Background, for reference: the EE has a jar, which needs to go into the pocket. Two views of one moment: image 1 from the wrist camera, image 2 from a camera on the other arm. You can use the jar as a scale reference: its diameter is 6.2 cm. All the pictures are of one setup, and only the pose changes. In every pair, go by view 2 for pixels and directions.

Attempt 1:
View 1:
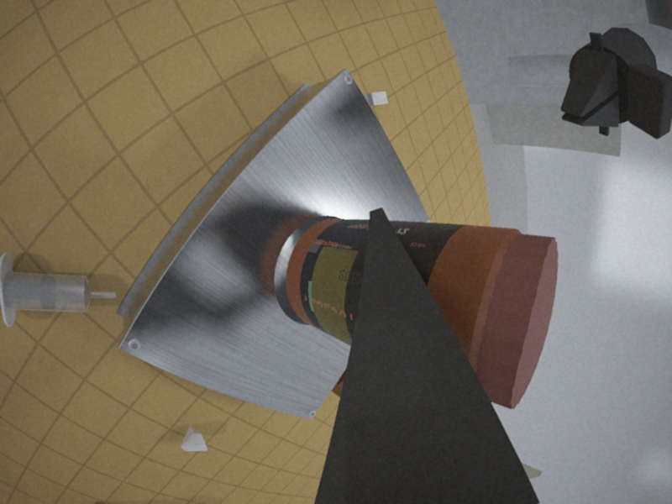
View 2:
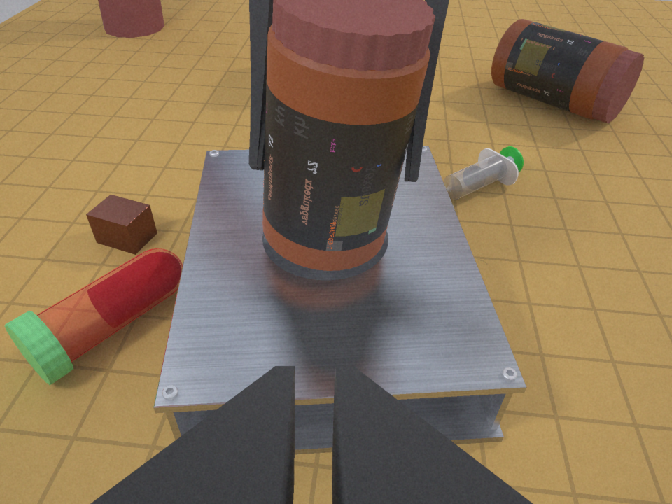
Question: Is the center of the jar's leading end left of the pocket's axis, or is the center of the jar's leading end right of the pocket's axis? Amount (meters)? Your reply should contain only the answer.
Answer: 0.0009 m left
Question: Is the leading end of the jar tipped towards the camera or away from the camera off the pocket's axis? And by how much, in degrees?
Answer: 2 degrees away
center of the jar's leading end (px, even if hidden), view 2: [323, 229]
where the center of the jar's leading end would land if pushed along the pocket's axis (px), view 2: [323, 237]
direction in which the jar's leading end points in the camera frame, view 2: [-0.12, 0.71, 0.69]

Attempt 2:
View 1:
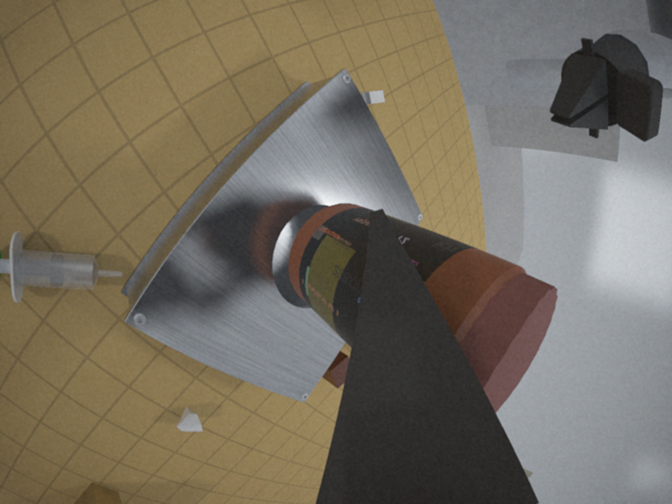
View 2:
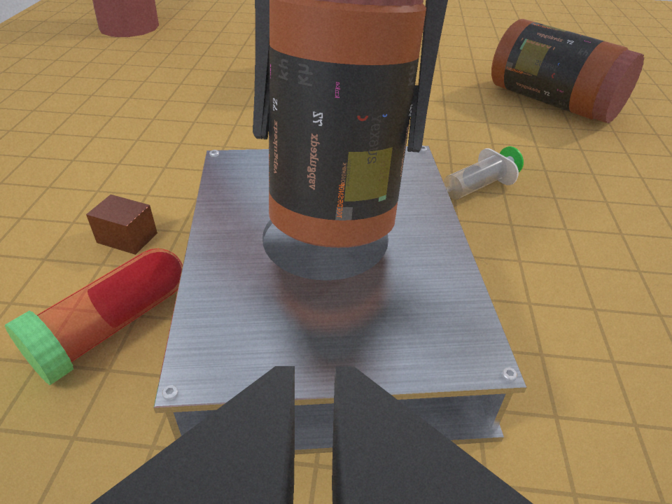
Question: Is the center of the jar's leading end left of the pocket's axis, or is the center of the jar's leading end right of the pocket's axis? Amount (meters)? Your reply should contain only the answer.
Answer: 0.0031 m right
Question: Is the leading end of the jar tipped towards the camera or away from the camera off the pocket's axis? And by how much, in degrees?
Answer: 11 degrees towards
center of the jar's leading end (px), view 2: [332, 217]
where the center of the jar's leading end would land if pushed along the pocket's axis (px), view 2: [331, 240]
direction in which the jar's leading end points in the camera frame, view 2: [-0.07, 0.85, 0.52]

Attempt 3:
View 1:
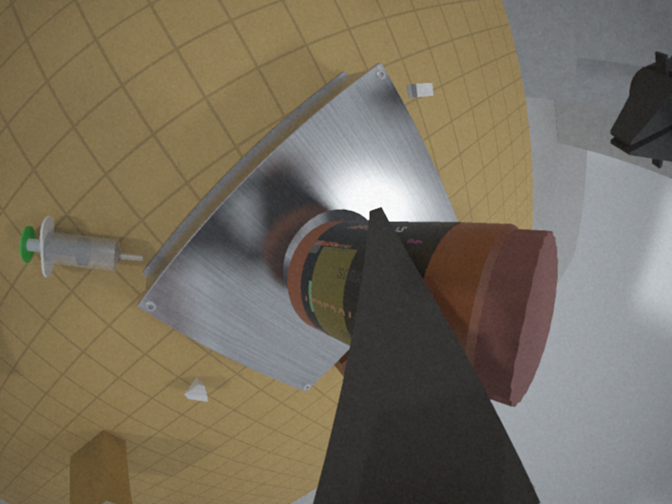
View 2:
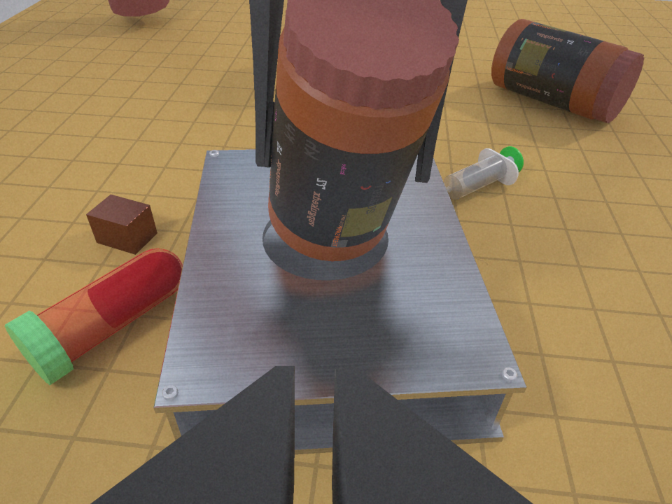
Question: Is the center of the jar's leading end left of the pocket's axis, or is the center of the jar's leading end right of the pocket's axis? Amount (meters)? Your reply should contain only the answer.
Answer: 0.0014 m right
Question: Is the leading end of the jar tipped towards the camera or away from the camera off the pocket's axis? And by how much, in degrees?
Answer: 17 degrees away
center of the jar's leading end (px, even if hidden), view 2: [328, 210]
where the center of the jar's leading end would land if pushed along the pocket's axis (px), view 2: [328, 227]
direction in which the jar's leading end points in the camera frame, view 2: [-0.15, 0.51, 0.85]

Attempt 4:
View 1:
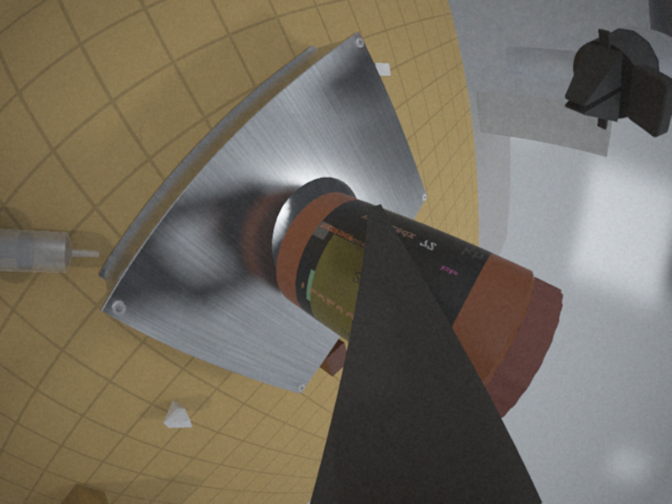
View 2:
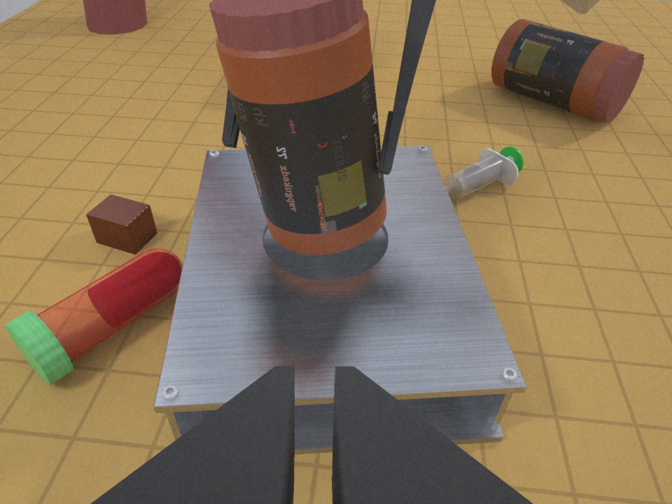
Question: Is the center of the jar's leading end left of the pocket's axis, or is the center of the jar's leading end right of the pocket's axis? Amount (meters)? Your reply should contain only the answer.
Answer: 0.0010 m right
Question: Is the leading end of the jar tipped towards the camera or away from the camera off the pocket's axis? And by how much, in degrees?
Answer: 1 degree towards
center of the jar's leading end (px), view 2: [327, 218]
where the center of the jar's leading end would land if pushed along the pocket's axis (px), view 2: [327, 226]
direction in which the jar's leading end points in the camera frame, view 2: [0.14, 0.75, 0.65]

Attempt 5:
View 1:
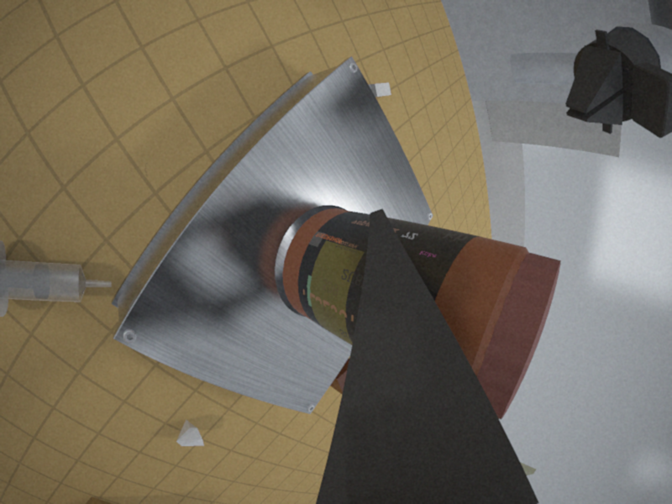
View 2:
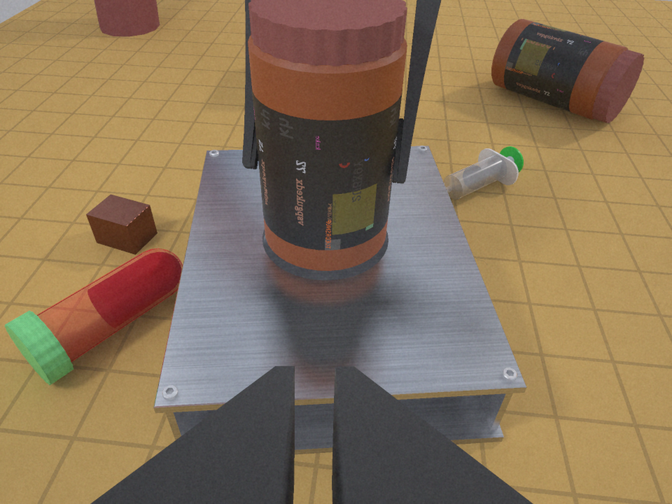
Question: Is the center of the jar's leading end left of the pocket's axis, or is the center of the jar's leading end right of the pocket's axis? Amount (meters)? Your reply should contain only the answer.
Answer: 0.0000 m
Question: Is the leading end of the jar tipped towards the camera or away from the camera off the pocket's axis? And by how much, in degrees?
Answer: 0 degrees
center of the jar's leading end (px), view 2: [325, 231]
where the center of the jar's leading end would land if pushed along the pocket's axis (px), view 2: [325, 235]
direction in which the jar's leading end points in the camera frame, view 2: [-0.02, 0.75, 0.67]

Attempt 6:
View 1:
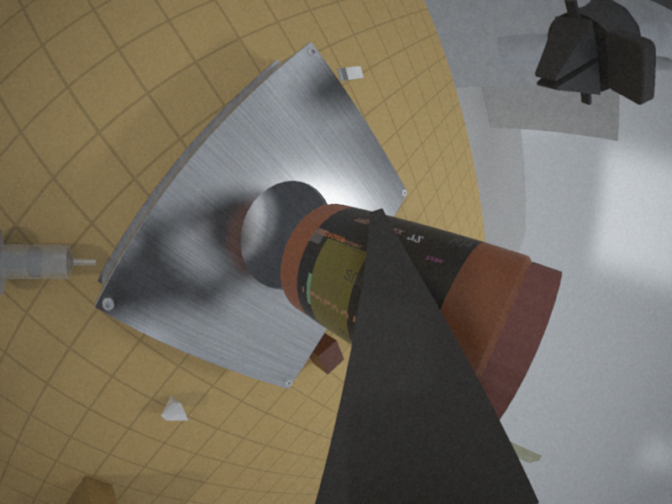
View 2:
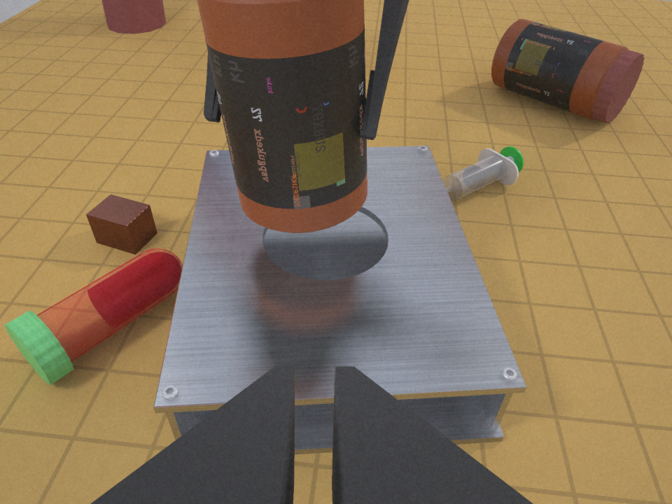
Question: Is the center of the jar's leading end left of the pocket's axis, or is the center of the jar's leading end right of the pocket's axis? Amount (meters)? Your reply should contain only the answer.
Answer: 0.0106 m left
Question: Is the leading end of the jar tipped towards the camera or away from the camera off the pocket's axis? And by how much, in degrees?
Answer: 1 degree towards
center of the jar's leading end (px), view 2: [304, 195]
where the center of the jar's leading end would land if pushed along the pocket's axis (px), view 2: [305, 233]
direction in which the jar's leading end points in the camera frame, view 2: [0.05, 0.76, 0.65]
